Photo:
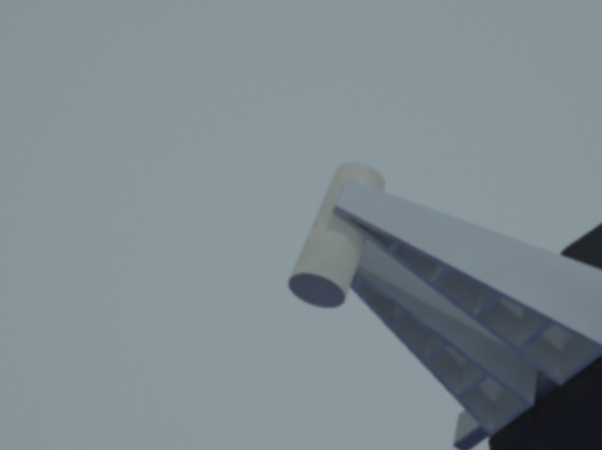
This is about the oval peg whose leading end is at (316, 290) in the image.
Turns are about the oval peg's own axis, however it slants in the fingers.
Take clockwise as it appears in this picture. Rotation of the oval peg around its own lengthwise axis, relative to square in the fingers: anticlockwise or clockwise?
Anticlockwise
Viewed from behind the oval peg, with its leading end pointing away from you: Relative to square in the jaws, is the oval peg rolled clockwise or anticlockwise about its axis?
Clockwise
